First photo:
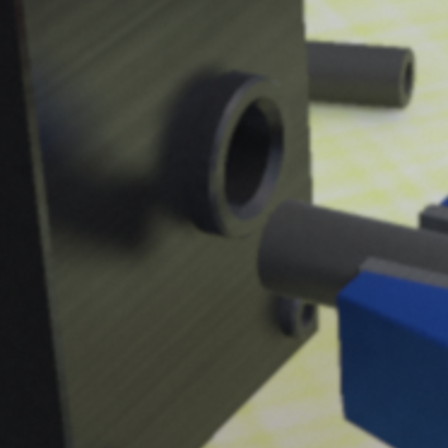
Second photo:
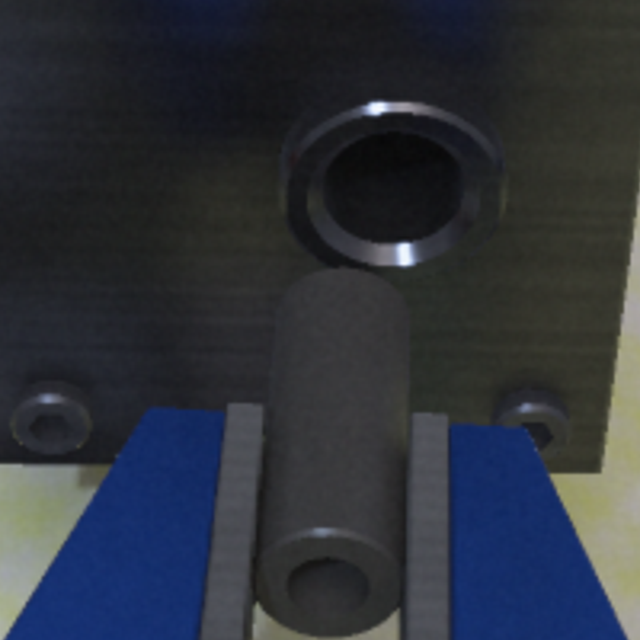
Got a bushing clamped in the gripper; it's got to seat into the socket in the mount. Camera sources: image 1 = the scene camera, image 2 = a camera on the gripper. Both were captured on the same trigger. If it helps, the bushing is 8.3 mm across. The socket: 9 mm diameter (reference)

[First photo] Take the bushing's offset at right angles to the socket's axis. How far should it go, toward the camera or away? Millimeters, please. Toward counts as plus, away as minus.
+0.8 mm
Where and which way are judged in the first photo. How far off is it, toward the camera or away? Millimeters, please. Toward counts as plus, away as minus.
-0.8 mm
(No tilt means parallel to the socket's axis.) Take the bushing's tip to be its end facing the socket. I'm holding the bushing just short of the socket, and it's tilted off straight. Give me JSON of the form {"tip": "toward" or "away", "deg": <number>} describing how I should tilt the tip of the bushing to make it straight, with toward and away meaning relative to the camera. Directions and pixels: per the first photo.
{"tip": "toward", "deg": 2}
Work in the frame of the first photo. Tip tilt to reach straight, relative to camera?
2° toward the camera.
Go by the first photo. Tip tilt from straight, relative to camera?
2° away from the camera.
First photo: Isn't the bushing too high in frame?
No
